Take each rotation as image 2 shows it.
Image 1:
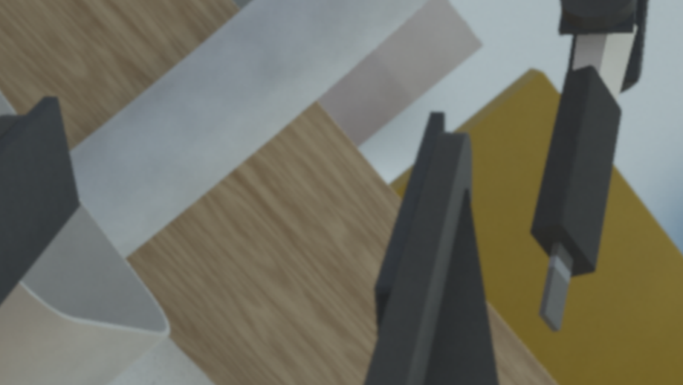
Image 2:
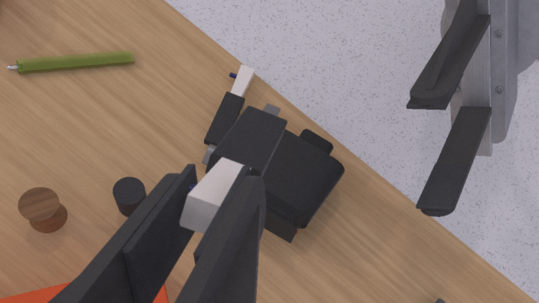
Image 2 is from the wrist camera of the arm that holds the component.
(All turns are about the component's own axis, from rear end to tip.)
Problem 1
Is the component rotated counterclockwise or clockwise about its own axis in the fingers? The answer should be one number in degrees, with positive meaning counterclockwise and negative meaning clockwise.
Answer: -21.0
